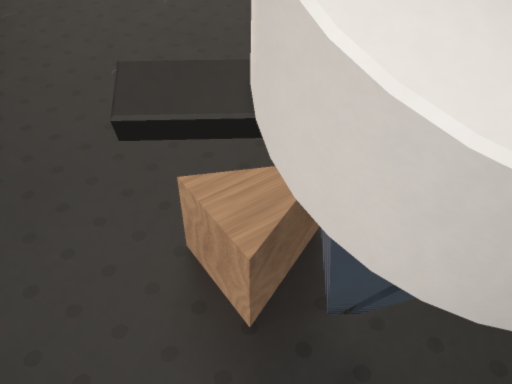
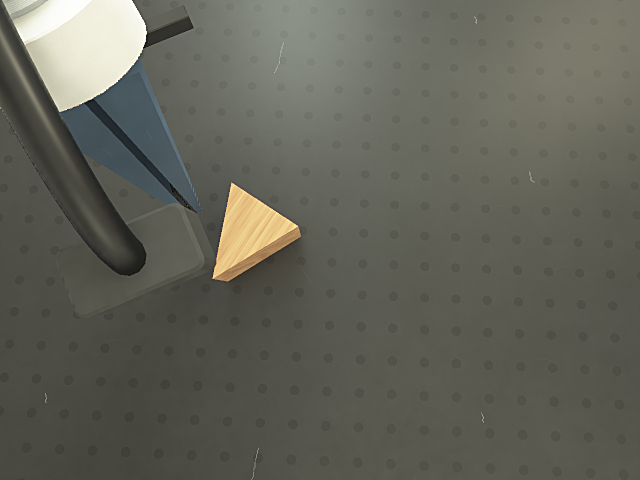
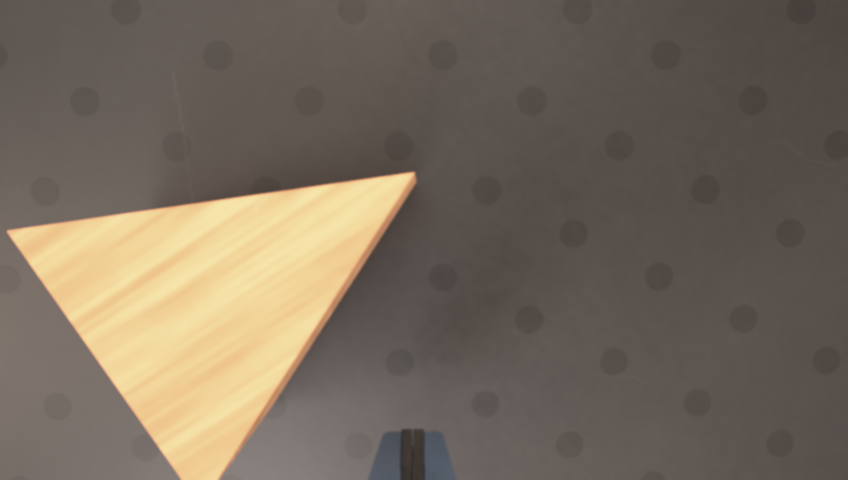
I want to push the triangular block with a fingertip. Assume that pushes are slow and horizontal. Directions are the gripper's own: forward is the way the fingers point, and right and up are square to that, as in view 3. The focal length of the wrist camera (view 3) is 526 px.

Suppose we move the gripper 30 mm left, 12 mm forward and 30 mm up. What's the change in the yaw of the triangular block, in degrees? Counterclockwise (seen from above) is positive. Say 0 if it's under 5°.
0
